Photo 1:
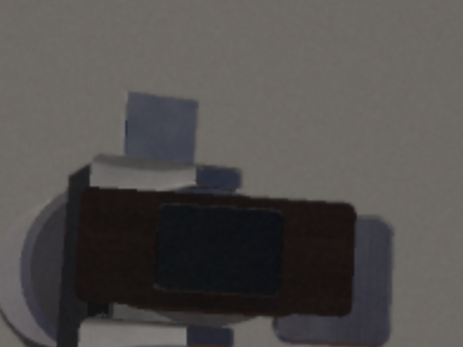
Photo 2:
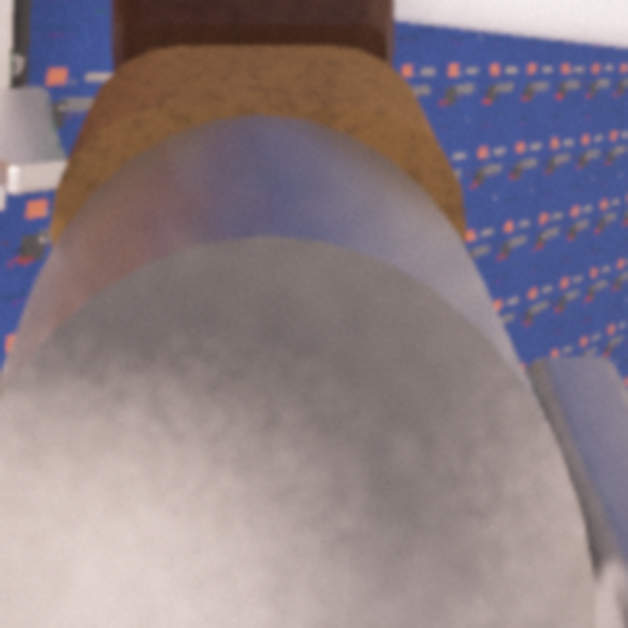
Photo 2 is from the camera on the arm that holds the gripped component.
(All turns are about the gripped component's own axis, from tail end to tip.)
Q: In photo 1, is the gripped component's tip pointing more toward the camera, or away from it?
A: Toward
